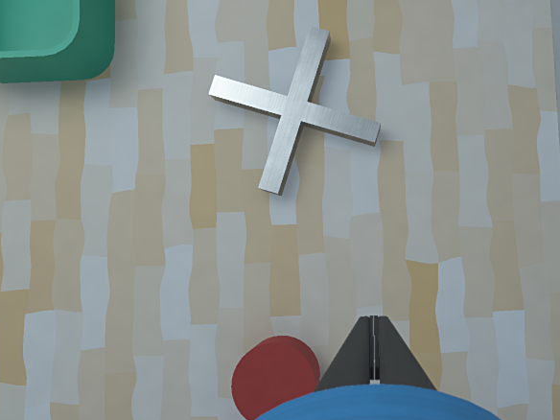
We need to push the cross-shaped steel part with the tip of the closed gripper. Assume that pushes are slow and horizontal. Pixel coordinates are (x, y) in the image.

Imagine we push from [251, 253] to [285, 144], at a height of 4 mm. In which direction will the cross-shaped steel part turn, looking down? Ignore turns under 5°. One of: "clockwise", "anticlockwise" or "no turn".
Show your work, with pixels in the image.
In the image, it goes mostly up.
The center of mass is at [295, 111].
The push's line passes through the center of mass.
Pushing up, through the center of mass, slides it with almost no turn.
Answer: no turn
